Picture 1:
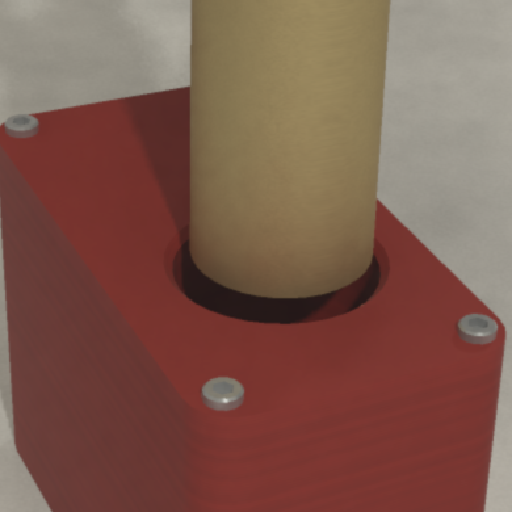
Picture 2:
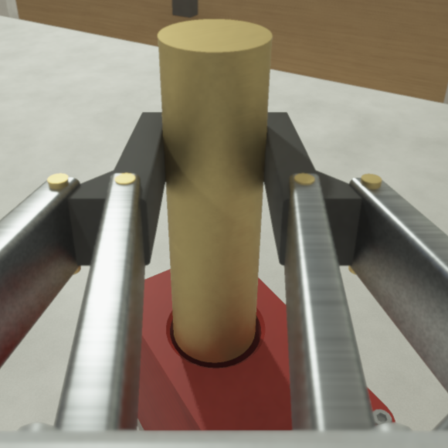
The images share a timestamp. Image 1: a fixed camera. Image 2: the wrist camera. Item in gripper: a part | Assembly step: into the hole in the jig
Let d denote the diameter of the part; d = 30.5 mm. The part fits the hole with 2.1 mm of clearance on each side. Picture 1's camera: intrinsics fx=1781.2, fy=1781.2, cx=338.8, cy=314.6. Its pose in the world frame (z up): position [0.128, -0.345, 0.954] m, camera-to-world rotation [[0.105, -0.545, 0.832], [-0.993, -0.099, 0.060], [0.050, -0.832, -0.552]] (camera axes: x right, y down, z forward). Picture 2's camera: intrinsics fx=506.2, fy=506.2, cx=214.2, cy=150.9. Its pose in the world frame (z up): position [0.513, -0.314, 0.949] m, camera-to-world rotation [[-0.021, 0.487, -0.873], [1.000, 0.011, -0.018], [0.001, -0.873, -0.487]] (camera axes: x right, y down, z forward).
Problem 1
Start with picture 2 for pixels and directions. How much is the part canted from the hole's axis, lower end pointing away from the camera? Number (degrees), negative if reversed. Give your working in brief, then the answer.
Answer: If it were straight, the part would be seen about 42° from end-on
It's seen about 42° from end-on
Its rear end leans 42 - 42 = 0°
Final answer: 0
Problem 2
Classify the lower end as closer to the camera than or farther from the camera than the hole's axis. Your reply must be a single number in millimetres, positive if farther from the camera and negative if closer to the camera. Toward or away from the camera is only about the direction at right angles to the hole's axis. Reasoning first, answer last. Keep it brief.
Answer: Picture 2: lower end at [214, 327], hole at [215, 326]
Picture 1: lower end at [281, 248], hole at [277, 261]
Let g be the gap along the axis, d the offset away from picture 2's camera, and s the offset to the right in picture 2
s ≈ -0.5 mm
In picture 2 it looks -0.6 mm out along the axis: 0.67 g + 0.75 d = -0.6
In picture 1 it looks 2.1 mm out along the axis: 0.85 g - 0.53 d + 0.05 s = 2.1
Solving: g = 1.3 mm, d = -1.9 mm
Final answer: -1.9
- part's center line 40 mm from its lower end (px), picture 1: [289, 27]
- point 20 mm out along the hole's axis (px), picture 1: [280, 154]
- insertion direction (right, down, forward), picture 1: [-0.05, 0.83, 0.55]
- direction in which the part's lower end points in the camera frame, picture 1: [-0.05, 0.83, 0.55]
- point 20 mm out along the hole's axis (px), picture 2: [215, 286]
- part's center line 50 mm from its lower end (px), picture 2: [214, 220]
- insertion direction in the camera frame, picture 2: [0.00, 0.87, 0.49]
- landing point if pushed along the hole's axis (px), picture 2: [214, 330]
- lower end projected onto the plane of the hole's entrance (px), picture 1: [281, 254]
